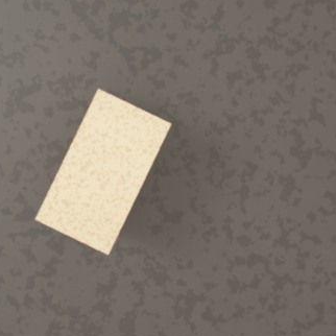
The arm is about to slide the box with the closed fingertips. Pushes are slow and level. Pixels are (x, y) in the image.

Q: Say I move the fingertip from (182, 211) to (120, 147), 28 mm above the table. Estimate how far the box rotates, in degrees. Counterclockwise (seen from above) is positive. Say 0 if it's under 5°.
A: 29
